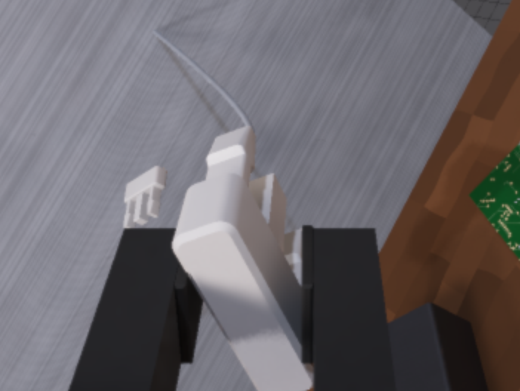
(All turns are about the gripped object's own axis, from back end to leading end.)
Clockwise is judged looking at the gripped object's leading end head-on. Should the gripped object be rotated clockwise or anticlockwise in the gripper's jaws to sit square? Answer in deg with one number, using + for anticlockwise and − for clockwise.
+22.7
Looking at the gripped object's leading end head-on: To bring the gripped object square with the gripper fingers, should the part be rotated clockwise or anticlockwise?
anticlockwise
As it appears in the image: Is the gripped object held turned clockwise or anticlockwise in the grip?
anticlockwise
